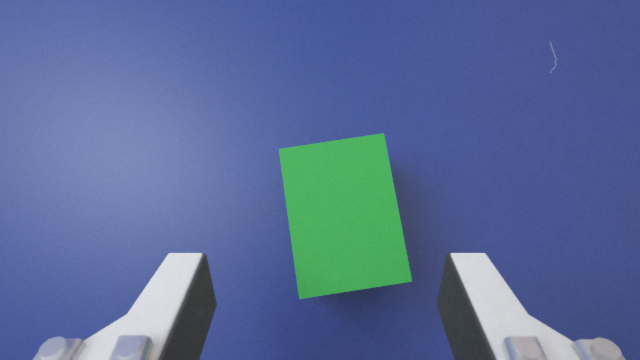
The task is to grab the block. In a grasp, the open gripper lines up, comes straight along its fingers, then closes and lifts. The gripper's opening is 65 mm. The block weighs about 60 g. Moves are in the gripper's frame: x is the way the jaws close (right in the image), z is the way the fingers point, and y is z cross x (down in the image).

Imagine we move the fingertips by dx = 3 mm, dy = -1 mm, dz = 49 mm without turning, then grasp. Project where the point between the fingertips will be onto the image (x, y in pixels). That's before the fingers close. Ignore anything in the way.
[332, 189]

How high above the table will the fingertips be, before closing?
16 mm

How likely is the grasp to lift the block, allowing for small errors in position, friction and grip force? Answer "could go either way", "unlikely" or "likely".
likely

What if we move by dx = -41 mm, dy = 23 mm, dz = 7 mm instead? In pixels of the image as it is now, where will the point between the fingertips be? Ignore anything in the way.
[203, 313]

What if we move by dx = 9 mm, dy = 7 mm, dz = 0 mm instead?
[357, 298]

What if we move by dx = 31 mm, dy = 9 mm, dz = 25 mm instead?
[414, 246]

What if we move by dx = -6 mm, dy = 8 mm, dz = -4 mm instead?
[306, 312]
